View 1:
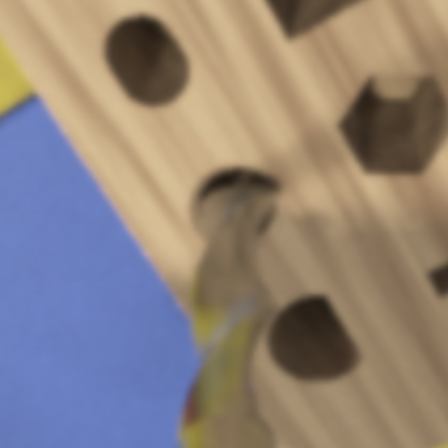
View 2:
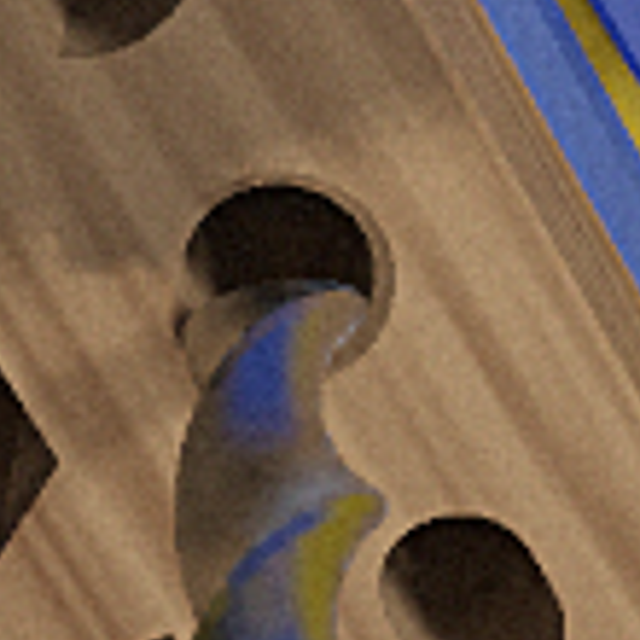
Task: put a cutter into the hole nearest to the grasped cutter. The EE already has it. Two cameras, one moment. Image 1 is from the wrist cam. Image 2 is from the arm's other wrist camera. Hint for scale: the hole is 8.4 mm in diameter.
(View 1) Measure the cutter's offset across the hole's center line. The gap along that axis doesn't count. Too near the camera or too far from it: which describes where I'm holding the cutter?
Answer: Too near the camera.

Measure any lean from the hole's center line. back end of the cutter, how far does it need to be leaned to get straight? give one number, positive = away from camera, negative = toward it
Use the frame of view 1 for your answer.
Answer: -2°

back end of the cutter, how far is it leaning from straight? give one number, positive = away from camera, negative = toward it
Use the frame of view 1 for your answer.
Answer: +2°

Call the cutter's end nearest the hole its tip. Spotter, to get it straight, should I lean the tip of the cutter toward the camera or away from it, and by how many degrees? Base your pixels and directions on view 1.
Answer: Away from the camera, 2°
